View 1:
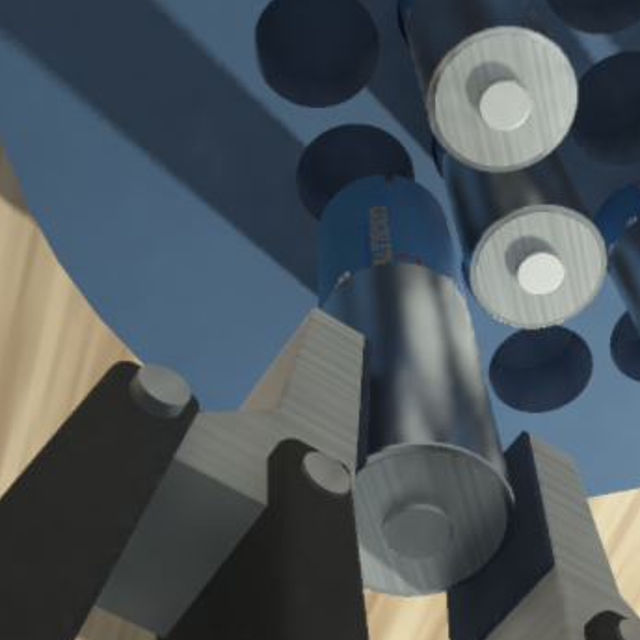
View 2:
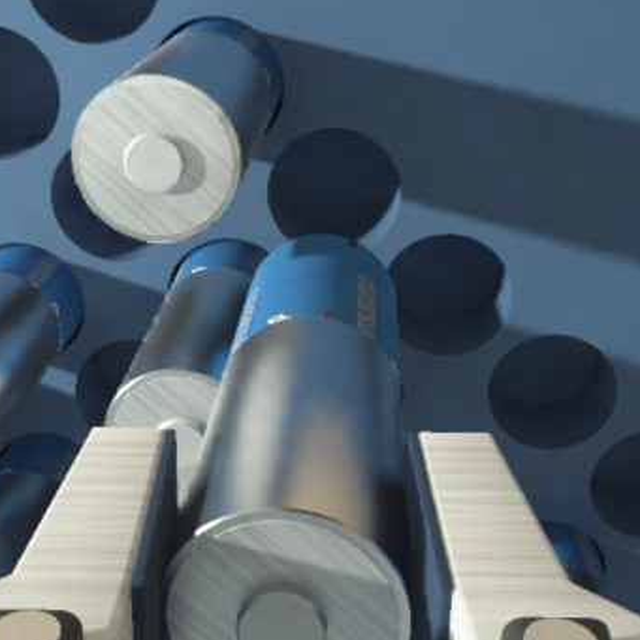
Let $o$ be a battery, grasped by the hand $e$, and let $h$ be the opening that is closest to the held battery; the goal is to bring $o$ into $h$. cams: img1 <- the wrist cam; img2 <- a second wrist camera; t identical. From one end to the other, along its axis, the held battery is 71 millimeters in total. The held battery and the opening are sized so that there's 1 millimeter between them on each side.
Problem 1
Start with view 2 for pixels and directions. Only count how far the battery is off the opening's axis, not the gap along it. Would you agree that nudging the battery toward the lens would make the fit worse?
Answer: No
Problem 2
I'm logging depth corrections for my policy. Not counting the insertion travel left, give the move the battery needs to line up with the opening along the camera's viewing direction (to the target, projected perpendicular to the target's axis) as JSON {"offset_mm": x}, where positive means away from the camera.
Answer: {"offset_mm": -6.3}
